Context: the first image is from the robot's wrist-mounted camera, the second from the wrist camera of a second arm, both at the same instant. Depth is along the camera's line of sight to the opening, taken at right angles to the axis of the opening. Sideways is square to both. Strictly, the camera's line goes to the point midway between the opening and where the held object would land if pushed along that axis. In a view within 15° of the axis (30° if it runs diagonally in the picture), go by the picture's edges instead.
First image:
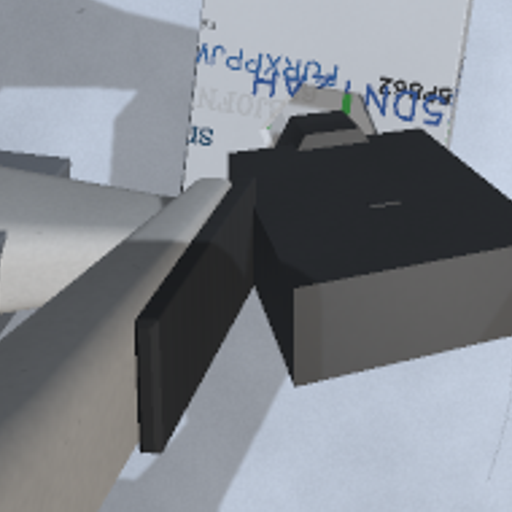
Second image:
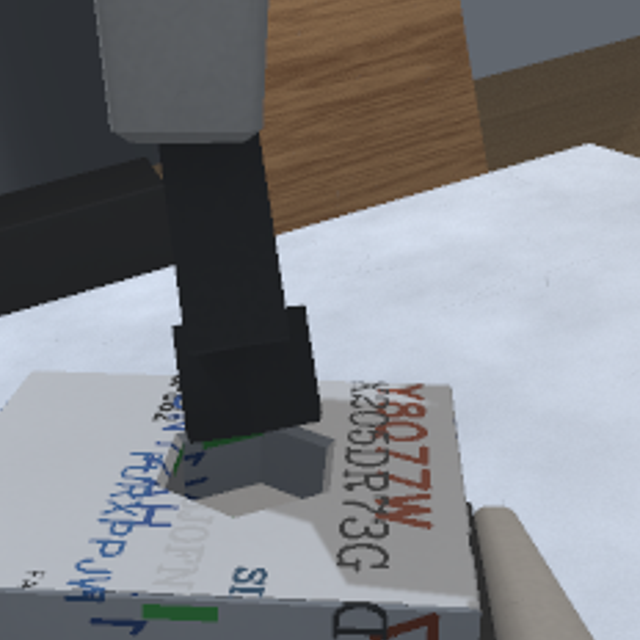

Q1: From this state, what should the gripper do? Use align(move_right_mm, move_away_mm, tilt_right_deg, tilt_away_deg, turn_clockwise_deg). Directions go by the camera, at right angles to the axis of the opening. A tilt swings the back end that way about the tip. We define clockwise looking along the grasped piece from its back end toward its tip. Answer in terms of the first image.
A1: align(-0.3, -0.7, -19, 21, 8)
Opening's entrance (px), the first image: (322, 140)
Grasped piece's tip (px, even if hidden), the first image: (315, 155)
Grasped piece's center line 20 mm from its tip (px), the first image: (353, 203)
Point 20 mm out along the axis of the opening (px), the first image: (280, 212)
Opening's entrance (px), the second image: (248, 461)
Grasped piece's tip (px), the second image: (256, 430)
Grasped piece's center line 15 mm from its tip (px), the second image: (233, 271)
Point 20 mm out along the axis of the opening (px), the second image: (246, 258)
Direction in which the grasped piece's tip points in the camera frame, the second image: [0.16, 0.97, -0.17]
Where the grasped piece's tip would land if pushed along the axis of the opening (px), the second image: (257, 461)
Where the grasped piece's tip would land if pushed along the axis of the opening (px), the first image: (321, 145)
